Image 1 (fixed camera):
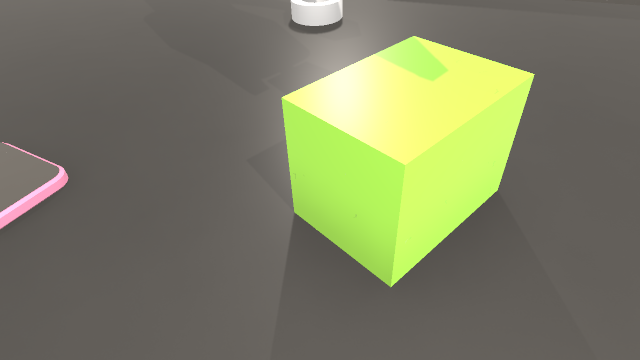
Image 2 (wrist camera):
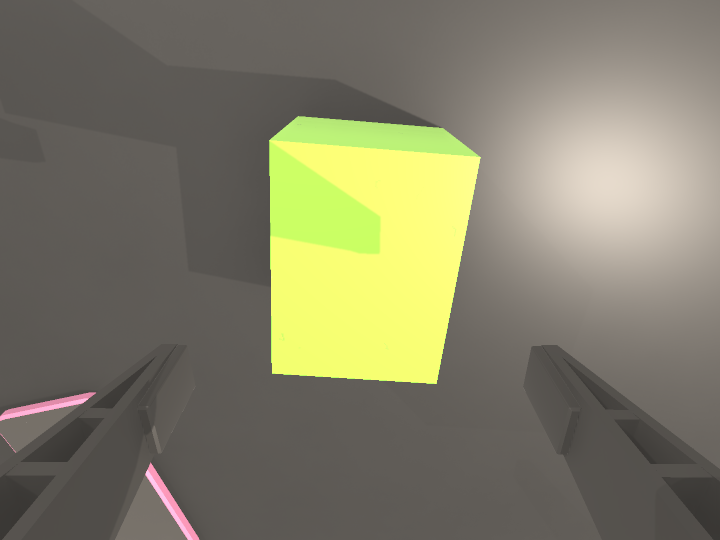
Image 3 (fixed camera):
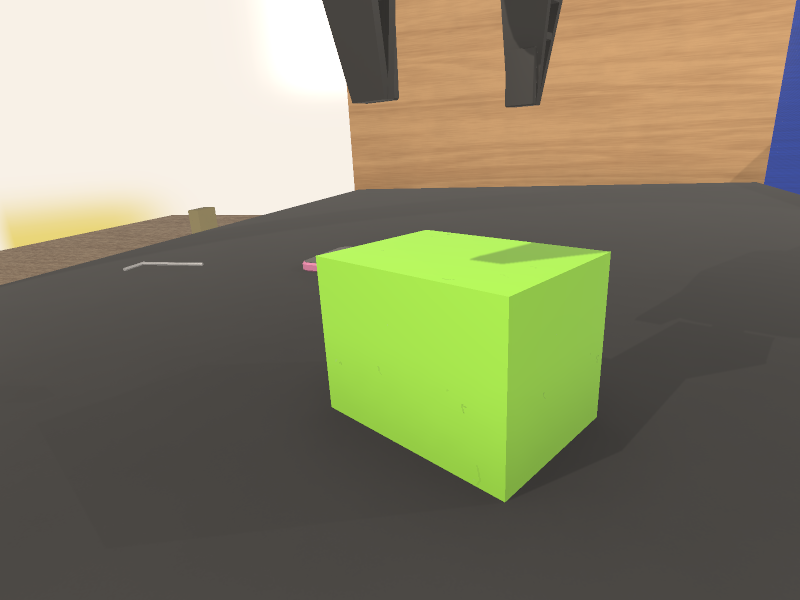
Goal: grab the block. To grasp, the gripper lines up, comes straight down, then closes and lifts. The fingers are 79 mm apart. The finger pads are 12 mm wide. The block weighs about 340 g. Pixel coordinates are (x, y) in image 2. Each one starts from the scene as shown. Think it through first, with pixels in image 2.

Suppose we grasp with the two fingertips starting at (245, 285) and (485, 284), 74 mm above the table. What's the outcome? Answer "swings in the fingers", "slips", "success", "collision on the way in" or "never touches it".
Way in: clear.
Between the pads: nothing. They close 7 mm short of it.
Answer: never touches it

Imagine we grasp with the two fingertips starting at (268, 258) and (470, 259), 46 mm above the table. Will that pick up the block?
Way in: clear.
The fingers overlap it by 21 mm from their tips.
Width at the pads: 65 mm
Once gripped, the pads press on it head-on.
Weight: about 340 g
Center of mass: (363, 242), 2 mm horizontally from the middle of where it's gripped
The pads can hold that.
Answer: Yes

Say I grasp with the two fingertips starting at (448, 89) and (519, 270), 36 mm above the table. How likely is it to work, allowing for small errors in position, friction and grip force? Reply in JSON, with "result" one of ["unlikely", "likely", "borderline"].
Way in: clear.
The fingers overlap it by 30 mm from their tips.
They meet a corner or a slope.
That's too steep for friction to hold.
Answer: {"result": "unlikely"}
